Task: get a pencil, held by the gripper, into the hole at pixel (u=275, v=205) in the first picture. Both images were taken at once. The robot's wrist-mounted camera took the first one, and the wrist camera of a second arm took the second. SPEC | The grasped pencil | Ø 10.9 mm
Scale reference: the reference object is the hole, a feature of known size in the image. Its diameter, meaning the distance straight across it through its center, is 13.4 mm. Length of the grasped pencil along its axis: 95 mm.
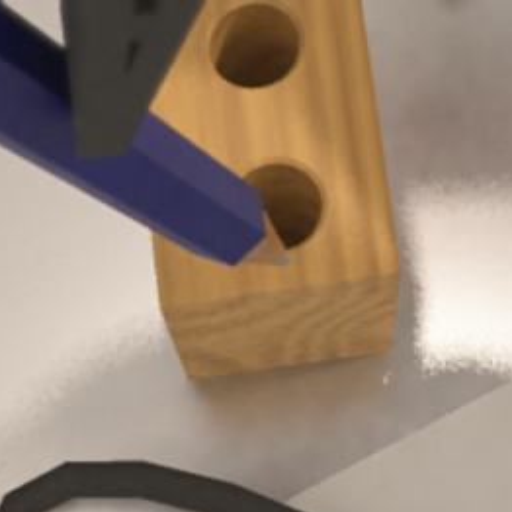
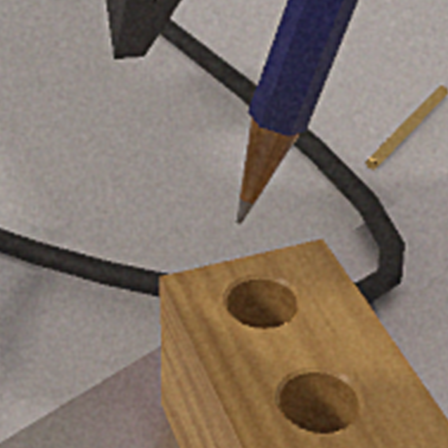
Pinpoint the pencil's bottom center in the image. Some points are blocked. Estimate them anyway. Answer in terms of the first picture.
(286, 261)
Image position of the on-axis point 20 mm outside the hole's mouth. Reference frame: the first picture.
(268, 146)
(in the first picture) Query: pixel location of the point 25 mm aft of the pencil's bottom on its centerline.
(216, 216)
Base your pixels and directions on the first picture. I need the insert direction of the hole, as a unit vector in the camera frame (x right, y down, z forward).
[0.15, 0.16, 0.98]
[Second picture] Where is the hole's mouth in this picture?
(262, 300)
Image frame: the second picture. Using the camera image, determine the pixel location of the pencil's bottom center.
(238, 222)
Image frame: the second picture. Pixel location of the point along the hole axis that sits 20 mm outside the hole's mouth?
(270, 219)
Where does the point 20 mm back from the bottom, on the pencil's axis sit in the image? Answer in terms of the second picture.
(274, 128)
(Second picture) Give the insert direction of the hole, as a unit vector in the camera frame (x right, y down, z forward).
[0.07, 0.70, 0.71]
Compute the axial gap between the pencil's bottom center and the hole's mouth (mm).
9.8 mm
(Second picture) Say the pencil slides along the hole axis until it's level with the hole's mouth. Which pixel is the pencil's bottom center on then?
(236, 260)
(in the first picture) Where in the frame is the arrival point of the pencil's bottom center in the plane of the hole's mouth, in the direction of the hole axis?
(288, 285)
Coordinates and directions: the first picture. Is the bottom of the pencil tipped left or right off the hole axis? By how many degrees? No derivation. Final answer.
right, 18 degrees
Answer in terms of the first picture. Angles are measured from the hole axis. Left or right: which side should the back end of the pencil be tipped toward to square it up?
Right
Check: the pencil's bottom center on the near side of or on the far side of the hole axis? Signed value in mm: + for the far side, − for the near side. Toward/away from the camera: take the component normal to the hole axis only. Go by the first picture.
-12.0
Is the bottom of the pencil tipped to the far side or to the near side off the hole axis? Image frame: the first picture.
far side
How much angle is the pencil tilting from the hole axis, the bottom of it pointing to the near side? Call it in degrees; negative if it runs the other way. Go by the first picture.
-4
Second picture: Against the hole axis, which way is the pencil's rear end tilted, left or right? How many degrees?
right, 15 degrees
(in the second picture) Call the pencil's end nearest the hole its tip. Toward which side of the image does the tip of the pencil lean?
Left
